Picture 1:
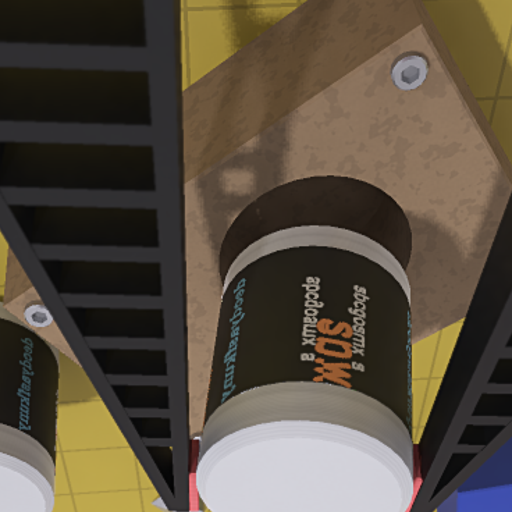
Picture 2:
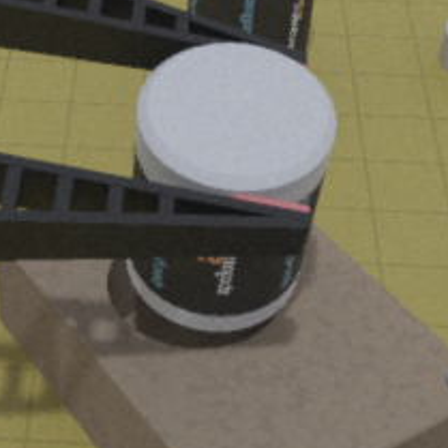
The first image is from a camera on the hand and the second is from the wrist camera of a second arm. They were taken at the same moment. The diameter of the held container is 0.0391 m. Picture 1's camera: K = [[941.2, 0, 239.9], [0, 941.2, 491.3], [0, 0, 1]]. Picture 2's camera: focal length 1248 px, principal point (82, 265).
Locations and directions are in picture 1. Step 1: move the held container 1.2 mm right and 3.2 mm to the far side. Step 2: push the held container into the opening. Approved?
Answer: No. That move goes the wrong way. Tilt the held container's tail end 10° right, pivoting on its leading end. Move the held container 1.2 mm right and 3.2 mm to the near side. Then guide it straight in.
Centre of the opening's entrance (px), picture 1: (315, 259)
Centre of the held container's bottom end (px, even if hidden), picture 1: (316, 293)
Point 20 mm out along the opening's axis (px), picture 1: (329, 325)
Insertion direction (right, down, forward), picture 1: [-0.09, -0.80, 0.59]
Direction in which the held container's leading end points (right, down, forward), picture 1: [0.09, -0.82, 0.57]
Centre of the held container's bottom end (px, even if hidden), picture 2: (211, 264)
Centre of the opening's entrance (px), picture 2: (194, 283)
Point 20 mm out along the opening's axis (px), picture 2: (200, 219)
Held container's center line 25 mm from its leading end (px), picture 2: (222, 195)
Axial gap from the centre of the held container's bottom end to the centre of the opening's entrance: 6.9 mm
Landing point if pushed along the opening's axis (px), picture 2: (209, 285)
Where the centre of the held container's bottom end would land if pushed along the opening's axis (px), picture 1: (312, 271)
